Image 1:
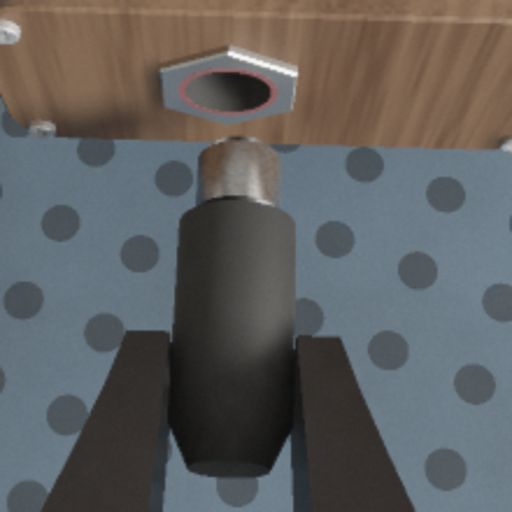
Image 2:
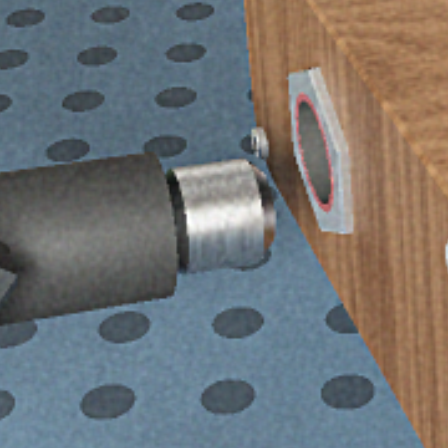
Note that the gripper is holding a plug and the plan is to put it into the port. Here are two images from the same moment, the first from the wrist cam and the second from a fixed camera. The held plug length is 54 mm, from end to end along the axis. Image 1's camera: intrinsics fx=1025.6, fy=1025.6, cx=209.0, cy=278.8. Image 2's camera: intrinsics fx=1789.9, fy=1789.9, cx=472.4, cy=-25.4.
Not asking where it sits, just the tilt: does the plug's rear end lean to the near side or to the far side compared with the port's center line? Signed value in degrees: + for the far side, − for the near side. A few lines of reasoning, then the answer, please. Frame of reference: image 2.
If it were straight, the plug would be seen about 79° from end-on
It's seen about 76° from end-on
Its rear end leans 79 - 76 = 3° to the near side, so its tip points to the far side
Final answer: -3
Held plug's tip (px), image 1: [240, 150]
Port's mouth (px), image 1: [228, 92]
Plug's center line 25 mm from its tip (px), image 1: [235, 289]
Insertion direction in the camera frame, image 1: [0.04, -0.96, 0.29]
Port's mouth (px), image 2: [314, 152]
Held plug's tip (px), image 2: [264, 208]
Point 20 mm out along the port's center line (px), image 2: [167, 186]
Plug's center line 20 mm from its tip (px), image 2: [114, 231]
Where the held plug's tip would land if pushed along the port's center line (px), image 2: [321, 194]
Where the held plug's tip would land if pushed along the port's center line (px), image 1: [241, 107]
